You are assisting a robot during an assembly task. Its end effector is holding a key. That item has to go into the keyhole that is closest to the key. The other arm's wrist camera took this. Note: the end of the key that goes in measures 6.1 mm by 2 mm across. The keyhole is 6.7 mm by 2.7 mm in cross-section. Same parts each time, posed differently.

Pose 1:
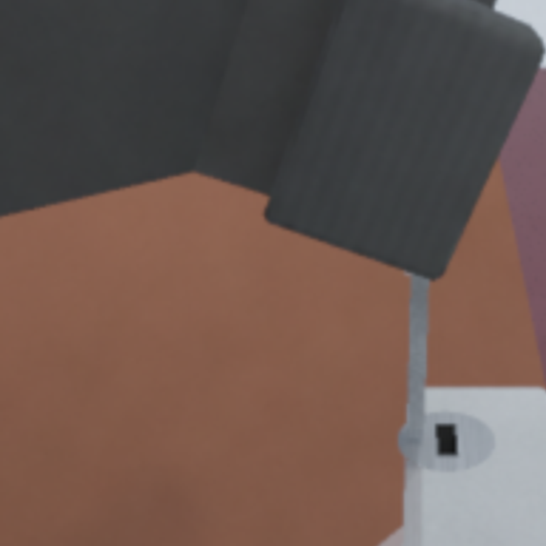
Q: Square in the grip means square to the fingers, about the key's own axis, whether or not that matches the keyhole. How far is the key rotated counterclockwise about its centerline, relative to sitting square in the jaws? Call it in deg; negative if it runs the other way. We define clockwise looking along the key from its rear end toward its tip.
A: 0

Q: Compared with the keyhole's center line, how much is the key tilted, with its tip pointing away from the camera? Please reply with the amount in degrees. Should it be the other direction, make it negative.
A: 4

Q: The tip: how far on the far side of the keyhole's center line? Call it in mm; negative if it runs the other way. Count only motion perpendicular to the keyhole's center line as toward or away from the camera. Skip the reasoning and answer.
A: 0.1

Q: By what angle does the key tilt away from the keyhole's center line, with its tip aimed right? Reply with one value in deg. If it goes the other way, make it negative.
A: -1
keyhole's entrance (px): (446, 439)

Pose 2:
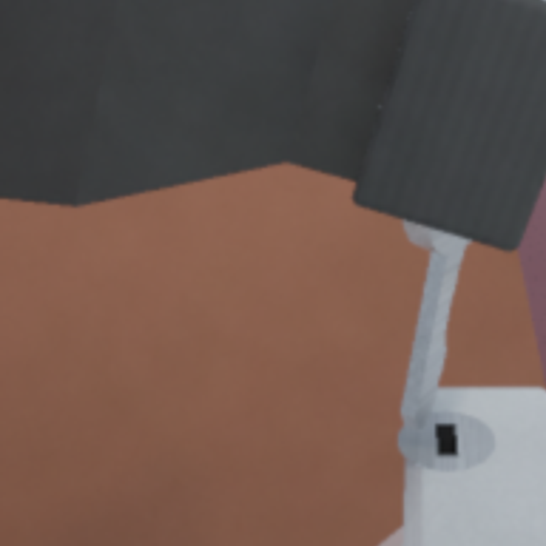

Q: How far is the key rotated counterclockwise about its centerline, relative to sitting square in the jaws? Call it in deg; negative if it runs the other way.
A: -27

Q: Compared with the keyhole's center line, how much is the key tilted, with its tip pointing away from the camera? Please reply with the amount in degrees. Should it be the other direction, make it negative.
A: -1

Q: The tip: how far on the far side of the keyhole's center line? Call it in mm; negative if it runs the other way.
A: 0.7

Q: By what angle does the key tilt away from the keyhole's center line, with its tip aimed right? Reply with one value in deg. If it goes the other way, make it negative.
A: -9
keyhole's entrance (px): (446, 439)

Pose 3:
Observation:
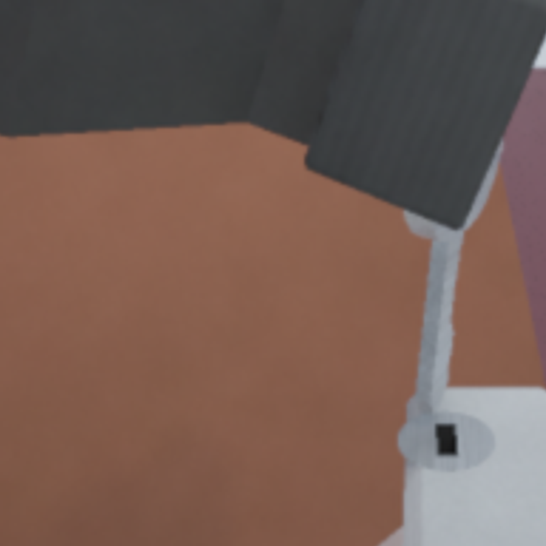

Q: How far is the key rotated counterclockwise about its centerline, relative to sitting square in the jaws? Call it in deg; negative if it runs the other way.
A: -15

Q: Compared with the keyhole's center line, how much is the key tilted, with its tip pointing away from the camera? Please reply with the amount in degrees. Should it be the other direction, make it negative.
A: 0

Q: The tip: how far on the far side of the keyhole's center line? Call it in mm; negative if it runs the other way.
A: 3.1

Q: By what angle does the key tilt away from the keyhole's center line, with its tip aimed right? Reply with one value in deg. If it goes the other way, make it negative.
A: -5
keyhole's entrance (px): (446, 439)

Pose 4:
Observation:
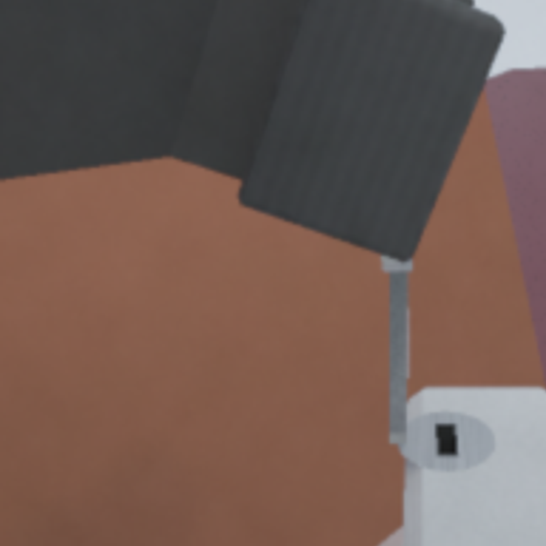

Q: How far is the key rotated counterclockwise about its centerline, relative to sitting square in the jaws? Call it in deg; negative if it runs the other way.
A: 0

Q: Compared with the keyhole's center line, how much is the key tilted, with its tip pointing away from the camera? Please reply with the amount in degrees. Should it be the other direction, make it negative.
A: 0

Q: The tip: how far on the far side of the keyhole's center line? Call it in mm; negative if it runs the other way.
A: -0.1

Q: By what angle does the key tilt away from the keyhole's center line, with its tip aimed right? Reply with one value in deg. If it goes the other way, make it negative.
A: 0
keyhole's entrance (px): (446, 439)

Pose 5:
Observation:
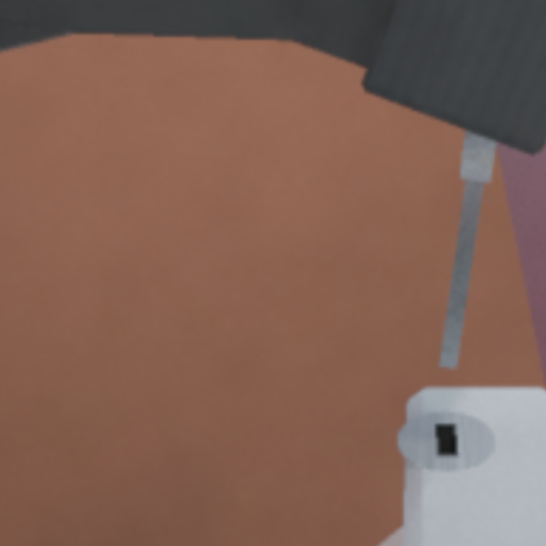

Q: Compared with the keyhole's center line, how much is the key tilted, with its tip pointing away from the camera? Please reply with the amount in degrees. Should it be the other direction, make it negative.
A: 1

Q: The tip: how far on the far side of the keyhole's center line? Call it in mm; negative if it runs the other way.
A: 0.0

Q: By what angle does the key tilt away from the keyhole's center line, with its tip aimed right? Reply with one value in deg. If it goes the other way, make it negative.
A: -6
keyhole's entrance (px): (446, 439)

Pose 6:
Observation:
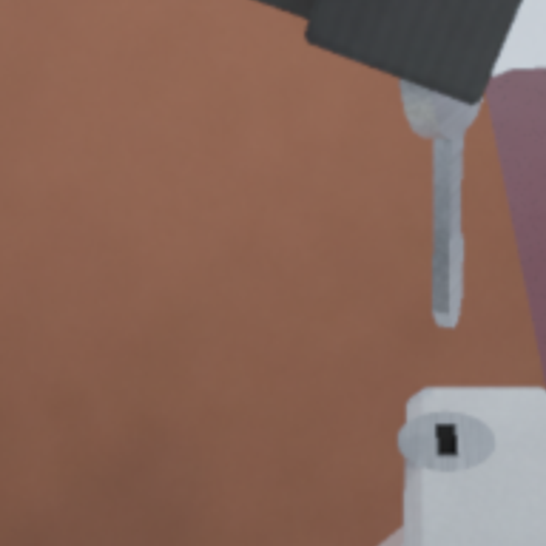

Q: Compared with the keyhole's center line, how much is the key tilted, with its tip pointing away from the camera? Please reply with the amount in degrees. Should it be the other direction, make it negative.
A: 2

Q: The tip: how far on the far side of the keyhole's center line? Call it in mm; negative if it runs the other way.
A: 3.2

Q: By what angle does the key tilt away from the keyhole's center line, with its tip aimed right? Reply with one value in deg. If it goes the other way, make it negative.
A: 0
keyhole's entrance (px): (446, 439)

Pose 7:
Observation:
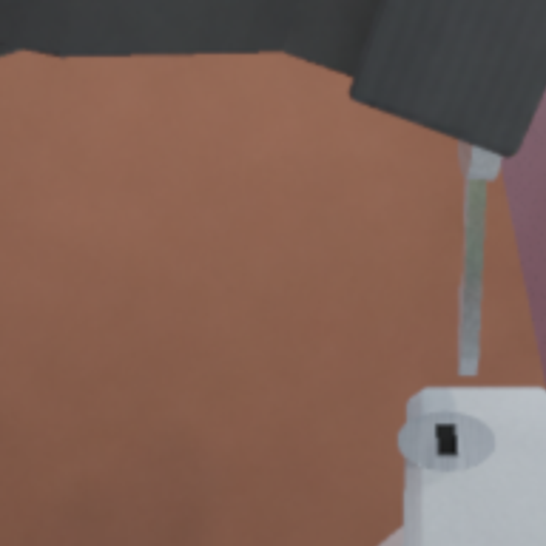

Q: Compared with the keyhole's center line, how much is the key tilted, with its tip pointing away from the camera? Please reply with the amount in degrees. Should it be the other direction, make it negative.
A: -5

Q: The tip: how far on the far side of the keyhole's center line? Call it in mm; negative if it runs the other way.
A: 0.4

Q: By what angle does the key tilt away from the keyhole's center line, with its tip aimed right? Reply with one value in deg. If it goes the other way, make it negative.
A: -1
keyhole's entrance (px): (446, 439)

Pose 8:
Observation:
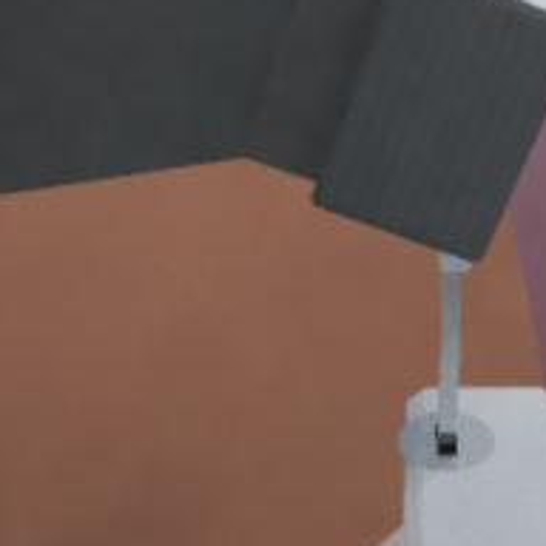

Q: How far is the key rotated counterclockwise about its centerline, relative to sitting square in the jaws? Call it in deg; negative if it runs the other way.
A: 0

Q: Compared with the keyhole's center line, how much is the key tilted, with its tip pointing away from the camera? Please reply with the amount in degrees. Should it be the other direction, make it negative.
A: 0

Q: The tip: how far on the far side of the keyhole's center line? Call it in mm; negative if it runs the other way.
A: 0.0

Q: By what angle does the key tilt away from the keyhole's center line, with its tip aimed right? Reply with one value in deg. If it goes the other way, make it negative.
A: 0
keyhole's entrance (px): (446, 439)
